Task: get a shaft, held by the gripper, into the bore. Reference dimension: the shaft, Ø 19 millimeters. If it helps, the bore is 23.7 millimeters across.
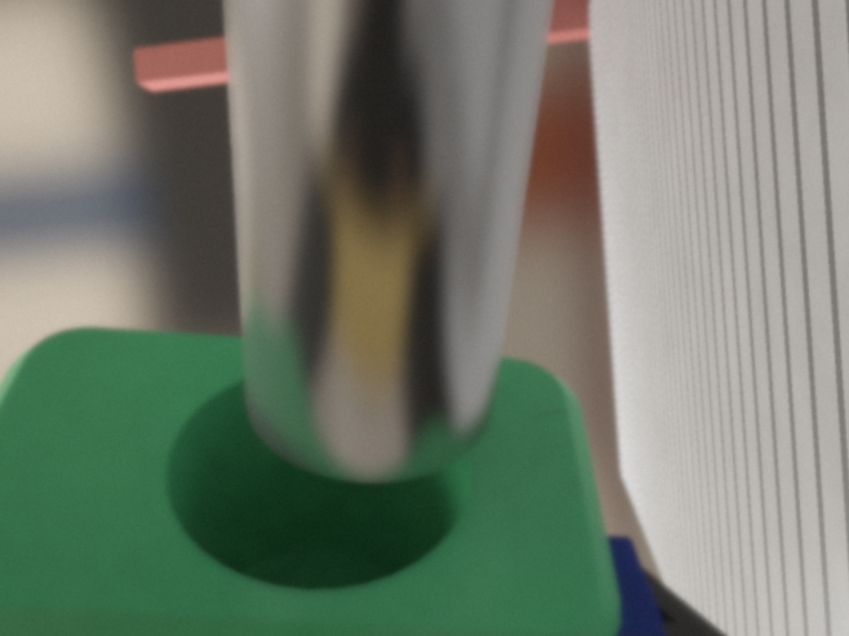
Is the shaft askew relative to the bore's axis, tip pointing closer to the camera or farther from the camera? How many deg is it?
4.2 deg closer
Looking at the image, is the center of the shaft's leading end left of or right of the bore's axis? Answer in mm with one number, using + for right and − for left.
+3.6
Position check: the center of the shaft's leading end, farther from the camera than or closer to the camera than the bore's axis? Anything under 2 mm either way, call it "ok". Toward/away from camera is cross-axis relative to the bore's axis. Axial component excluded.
Farther
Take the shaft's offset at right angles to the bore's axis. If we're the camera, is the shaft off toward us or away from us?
away from us
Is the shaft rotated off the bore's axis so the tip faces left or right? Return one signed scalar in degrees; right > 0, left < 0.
+1.5
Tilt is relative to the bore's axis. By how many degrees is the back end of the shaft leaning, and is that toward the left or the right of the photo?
1.5°, toward the left.
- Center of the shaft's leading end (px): (370, 415)
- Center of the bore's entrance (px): (321, 463)
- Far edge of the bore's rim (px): (329, 365)
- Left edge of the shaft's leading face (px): (275, 412)
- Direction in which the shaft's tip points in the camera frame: [-0.07, 0.82, 0.57]
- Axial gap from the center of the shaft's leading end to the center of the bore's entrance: 3.0 mm
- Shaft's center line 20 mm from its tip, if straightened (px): (388, 195)
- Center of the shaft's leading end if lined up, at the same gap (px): (322, 436)
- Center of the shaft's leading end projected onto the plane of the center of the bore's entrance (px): (368, 441)
